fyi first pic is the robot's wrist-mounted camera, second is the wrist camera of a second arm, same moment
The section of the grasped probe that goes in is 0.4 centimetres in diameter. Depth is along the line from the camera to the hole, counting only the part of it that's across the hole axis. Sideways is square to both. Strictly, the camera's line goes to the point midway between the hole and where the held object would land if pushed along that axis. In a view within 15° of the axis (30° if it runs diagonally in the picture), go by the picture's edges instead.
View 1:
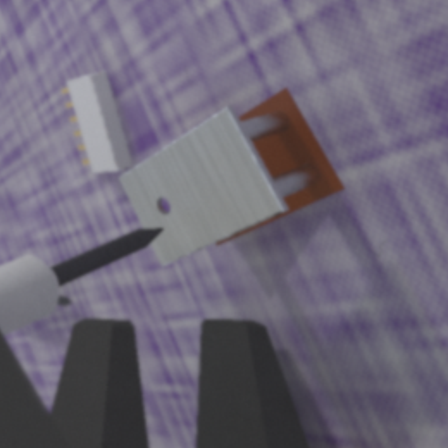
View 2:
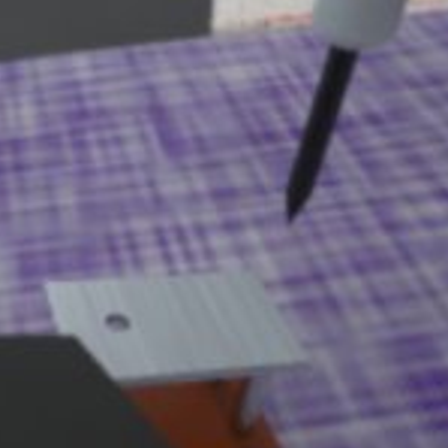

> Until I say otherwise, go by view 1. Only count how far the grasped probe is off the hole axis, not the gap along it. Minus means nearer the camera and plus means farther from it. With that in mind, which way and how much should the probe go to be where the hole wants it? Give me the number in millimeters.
+22.2 mm

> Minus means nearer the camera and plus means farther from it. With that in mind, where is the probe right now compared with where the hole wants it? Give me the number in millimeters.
-22.2 mm

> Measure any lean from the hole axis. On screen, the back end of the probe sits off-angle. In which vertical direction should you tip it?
Up

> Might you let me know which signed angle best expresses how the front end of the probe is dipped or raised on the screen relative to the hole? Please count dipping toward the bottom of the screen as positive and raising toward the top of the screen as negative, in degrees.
-2°

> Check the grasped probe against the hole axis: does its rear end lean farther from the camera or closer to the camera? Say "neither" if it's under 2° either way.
neither

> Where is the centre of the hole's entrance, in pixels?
(163, 205)

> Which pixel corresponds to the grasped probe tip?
(162, 229)

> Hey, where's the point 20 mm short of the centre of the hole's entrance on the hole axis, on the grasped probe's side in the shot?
(103, 227)

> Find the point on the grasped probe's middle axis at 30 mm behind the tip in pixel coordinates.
(48, 279)

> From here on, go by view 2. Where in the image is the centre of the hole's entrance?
(117, 322)

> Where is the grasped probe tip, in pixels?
(288, 223)

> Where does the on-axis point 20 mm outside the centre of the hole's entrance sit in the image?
(137, 226)

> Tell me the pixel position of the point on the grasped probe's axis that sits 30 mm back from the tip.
(346, 42)

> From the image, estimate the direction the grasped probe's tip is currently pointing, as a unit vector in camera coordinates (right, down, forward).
[-0.10, 0.78, 0.62]

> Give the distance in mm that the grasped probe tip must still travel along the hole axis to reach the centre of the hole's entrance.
24.3 mm

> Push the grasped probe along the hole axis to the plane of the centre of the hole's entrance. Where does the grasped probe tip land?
(250, 340)

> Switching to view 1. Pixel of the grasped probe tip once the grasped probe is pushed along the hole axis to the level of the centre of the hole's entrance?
(239, 199)
